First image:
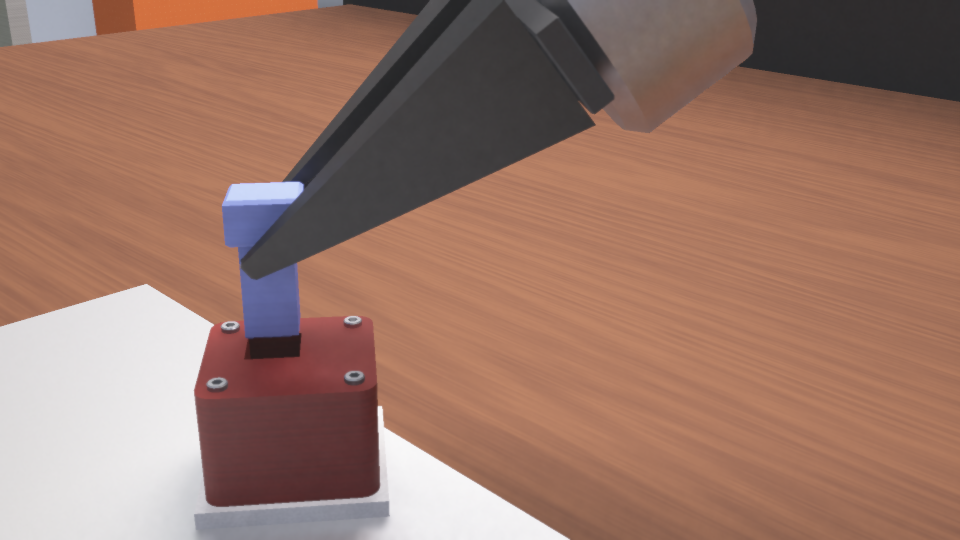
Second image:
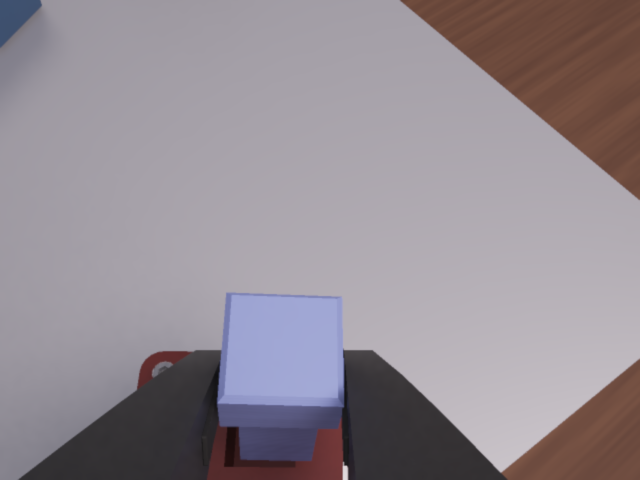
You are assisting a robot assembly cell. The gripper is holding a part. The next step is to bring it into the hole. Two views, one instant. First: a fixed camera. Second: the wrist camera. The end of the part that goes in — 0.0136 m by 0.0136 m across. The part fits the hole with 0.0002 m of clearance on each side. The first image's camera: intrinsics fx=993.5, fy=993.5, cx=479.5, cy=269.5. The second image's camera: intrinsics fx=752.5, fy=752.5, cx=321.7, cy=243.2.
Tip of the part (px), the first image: [273, 327]
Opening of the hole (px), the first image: [273, 345]
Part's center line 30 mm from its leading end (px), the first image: [265, 218]
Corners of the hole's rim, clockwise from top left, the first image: [248, 335], [301, 332], [299, 357], [243, 359]
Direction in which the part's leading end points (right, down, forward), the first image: [0.00, 0.95, 0.32]
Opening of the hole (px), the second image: [261, 432]
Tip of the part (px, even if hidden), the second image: [277, 426]
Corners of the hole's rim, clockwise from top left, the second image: [229, 398], [297, 399], [295, 467], [223, 466]
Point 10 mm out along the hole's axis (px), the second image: [258, 414]
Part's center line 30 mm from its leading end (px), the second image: [281, 363]
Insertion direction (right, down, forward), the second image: [-0.01, 0.55, 0.84]
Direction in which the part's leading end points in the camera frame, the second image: [-0.07, 0.55, 0.83]
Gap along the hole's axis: 4 mm
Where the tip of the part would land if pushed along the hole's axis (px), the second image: [277, 433]
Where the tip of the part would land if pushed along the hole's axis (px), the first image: [274, 340]
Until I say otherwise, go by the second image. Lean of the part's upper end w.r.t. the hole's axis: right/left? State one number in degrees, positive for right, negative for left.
4
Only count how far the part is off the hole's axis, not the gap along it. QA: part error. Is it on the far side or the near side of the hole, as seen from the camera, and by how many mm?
Near side, 1 mm
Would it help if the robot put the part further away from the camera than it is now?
Yes
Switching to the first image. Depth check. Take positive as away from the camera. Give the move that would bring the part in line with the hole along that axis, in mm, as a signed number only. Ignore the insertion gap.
-3
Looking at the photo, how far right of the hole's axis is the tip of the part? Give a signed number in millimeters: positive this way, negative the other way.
0
